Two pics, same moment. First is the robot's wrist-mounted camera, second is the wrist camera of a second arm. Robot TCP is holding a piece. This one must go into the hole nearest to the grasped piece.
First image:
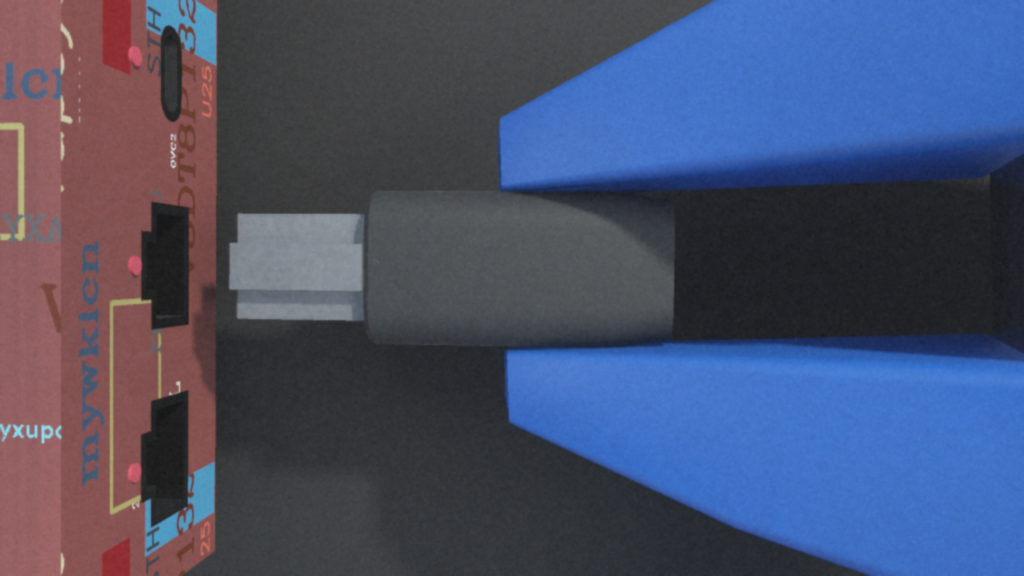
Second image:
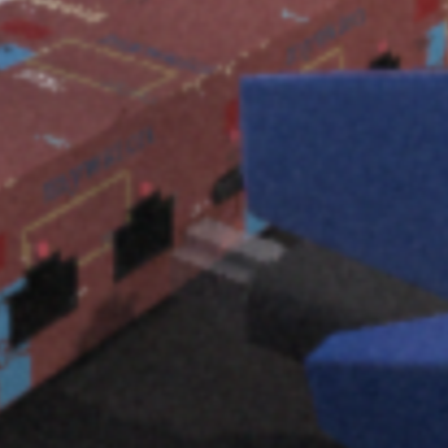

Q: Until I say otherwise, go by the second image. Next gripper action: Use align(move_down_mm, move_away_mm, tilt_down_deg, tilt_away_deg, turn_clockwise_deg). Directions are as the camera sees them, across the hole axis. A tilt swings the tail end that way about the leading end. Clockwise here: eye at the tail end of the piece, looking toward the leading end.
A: align(0.0, -0.1, 0, 0, 0)
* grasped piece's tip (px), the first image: [247, 266]
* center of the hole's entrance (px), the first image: [170, 265]
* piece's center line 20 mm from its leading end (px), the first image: [419, 267]
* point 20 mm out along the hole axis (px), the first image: [340, 267]
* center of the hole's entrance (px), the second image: [144, 238]
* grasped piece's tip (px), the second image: [192, 257]
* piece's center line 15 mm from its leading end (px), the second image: [277, 289]
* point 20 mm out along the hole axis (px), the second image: [253, 281]
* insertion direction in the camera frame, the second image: [-0.81, -0.25, 0.53]
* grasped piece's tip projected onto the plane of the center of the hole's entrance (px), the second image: [144, 238]
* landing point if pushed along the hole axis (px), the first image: [170, 265]
